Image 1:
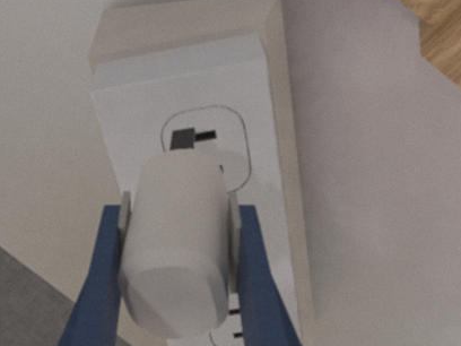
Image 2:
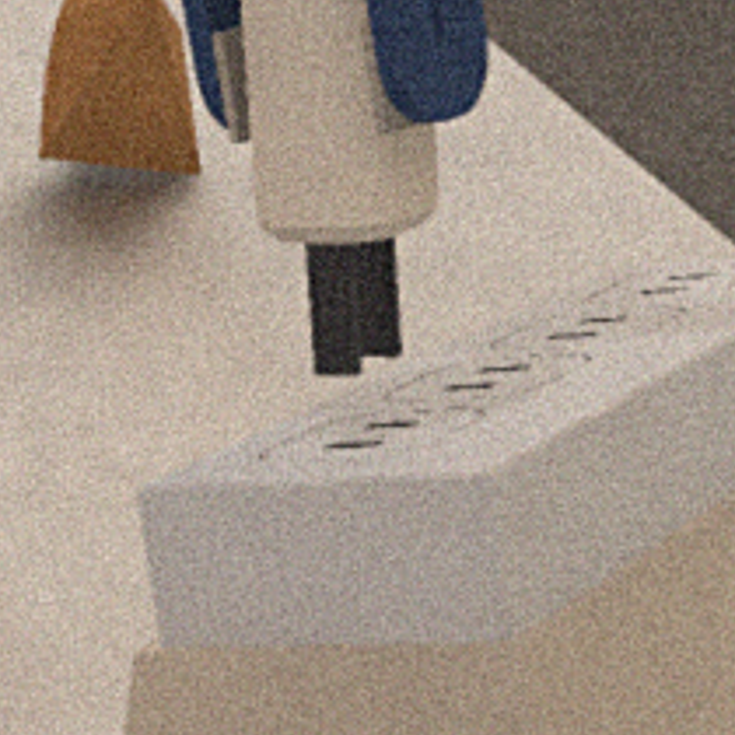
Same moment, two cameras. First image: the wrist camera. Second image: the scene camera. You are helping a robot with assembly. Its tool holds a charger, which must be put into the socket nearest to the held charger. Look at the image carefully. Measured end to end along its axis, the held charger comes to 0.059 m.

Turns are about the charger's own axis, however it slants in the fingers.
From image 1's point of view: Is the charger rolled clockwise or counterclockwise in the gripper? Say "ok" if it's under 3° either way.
counterclockwise
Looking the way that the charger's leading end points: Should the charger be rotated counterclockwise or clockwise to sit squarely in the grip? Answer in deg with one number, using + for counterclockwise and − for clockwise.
-13
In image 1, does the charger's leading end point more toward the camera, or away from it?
away
